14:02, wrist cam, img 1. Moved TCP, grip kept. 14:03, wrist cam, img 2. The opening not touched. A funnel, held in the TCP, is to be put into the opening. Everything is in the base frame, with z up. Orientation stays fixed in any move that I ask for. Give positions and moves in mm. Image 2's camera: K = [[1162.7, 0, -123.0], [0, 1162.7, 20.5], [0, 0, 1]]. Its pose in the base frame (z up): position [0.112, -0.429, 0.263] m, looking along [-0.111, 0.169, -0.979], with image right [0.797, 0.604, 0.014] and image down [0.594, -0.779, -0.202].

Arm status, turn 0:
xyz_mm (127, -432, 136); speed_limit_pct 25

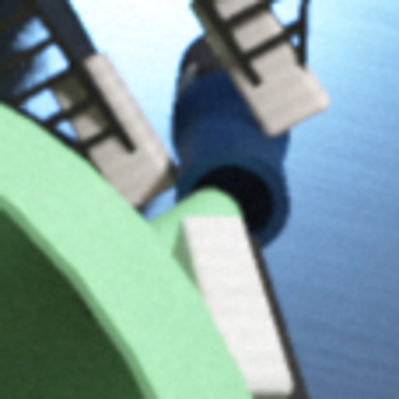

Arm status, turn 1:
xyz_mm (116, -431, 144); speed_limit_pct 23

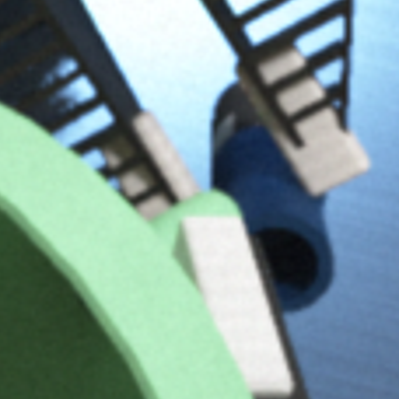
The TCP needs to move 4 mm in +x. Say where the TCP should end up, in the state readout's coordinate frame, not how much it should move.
(120, -431, 144)
